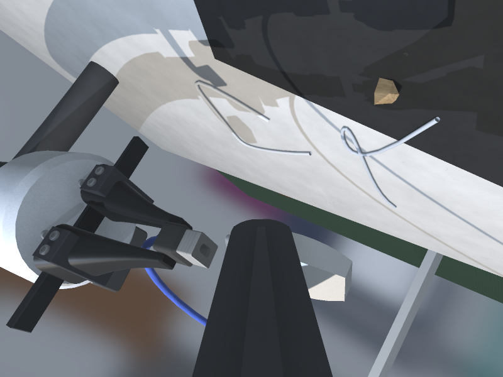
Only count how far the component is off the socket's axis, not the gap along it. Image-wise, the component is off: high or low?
High

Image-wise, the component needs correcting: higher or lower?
Lower

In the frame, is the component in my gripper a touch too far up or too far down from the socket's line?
up

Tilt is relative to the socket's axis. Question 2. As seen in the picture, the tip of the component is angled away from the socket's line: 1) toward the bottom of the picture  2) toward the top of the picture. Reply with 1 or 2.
2

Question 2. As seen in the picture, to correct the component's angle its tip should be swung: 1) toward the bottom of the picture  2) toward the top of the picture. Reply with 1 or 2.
1

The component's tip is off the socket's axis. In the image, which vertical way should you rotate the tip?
Down

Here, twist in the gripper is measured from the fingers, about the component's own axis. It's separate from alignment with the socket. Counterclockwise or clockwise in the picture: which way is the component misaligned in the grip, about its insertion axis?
counterclockwise

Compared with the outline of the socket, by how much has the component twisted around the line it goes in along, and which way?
Clockwise, 23°.

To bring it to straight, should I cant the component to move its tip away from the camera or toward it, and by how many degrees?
Tip away from the camera, 2°

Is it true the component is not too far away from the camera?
No

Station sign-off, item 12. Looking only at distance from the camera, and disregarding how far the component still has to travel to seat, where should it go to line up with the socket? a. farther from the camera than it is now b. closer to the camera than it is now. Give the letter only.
b

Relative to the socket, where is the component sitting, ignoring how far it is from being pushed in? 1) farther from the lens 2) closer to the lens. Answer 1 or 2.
1
